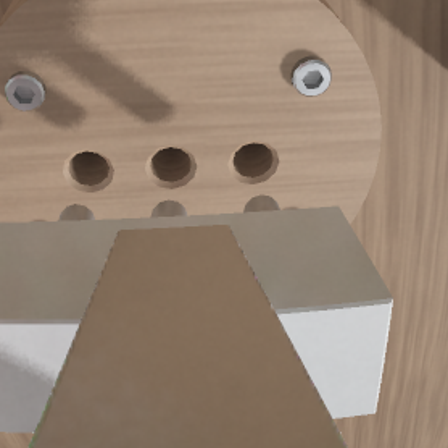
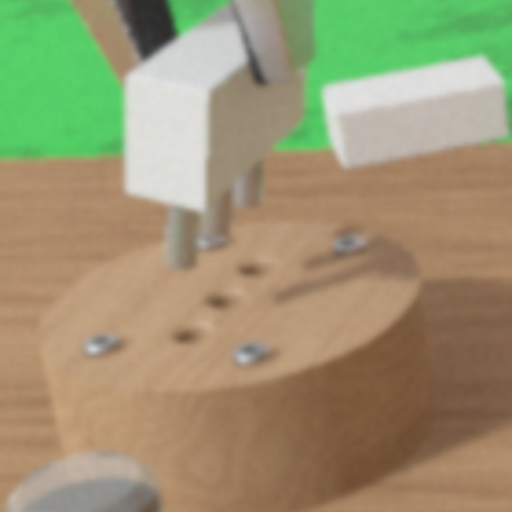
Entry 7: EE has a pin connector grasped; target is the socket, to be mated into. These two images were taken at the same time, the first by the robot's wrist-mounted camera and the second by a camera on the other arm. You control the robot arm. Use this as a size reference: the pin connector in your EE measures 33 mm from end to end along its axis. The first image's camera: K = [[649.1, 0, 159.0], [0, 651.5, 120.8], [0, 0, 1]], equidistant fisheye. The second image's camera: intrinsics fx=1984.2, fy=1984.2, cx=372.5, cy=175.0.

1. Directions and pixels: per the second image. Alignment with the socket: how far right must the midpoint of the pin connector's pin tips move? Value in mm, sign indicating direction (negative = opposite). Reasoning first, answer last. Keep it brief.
Leading end at (215, 231), socket at (226, 298)
Gap along the axis ≈ 11.5 mm
Pushed straight in, it lands at (227, 296)
Its miss has a component of 1.8 px right
Scale that way ≈ 6.22 px/mm
Offset = 1.8 / 6.22 = 0.3 mm
So: -0.3
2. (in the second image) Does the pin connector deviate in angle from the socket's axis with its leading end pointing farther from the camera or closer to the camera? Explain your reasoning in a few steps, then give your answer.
If it were straight, the pin connector would be seen about 68° from end-on
It's seen about 62° from end-on
Its back end leans 68 - 62 = 6° closer to the camera, so its leading end points farther from the camera
So: farther
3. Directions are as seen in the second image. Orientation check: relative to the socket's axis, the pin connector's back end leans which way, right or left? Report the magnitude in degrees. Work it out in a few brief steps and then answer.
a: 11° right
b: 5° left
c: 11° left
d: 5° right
Leading end at (215, 231)
30 mm back along its center line: (222, 58)
If it were straight, that would be at (184, 54)
The difference has a component of 36.6 px right
At about 6.55 px/mm, that's 36.6 / 6.55 = 5.6 mm
Its back end leans asin(5.6 / 30) = 11° that way, so its leading end points left
So: a
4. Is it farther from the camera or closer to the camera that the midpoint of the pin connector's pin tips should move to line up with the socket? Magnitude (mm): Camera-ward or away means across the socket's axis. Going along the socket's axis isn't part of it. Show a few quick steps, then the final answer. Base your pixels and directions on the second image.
The second image: leading end at (215, 231), socket at (226, 298)
The first image: leading end at (169, 216), socket at (171, 167)
Let g be the gap along the axis, d the offset away from the second image's camera, and s the offset to the right in the second image
s ≈ 0.3 mm
In the second image it looks 10.7 mm out along the axis: 0.91 g + 0.41 d = 10.7
In the first image it looks -0.5 mm across the axis (right is positive): -0.87 d - 0.5 s = -0.5
Solving: g = 11.6 mm, d = 0.4 mm
So: 0.4 mm closer
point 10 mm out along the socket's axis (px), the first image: (173, 209)
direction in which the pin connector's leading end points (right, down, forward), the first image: [0.00, -0.29, 0.96]
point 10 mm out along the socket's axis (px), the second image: (215, 241)
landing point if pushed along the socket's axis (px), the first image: (167, 167)
